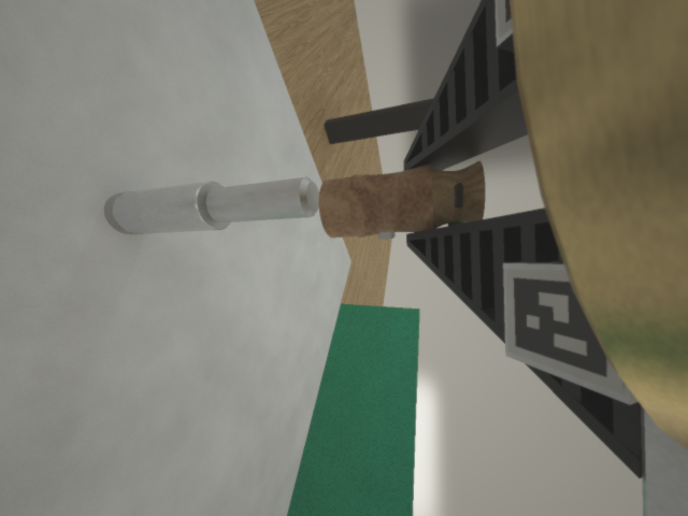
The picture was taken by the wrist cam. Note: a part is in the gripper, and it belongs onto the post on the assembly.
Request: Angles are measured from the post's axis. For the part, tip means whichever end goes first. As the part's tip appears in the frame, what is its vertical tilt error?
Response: Tip tilted down
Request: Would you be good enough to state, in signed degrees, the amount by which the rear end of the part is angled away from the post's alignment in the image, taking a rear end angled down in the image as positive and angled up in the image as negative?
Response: -2°
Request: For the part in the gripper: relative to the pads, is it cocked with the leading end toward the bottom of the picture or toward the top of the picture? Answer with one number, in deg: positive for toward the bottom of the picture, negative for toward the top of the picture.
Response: 0
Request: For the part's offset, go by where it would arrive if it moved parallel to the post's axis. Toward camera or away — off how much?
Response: 2.2 mm toward the camera.
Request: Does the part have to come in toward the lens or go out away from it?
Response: out
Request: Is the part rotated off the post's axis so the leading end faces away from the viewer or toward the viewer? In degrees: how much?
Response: toward, 1 deg
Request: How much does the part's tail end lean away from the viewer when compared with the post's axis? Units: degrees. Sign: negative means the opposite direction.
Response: +1
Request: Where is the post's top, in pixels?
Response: (313, 197)
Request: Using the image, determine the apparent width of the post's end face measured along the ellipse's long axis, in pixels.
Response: 31 px
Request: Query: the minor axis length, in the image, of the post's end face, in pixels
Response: 13 px
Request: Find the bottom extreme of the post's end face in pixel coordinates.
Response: (315, 212)
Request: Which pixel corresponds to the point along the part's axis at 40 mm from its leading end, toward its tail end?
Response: (446, 197)
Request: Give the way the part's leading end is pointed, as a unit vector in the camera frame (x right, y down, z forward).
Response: [-0.95, 0.03, 0.32]
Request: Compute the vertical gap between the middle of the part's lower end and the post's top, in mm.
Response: 7.3 mm
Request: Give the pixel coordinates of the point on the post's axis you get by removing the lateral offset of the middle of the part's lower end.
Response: (331, 195)
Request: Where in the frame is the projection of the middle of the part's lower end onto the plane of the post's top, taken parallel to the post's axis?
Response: (312, 210)
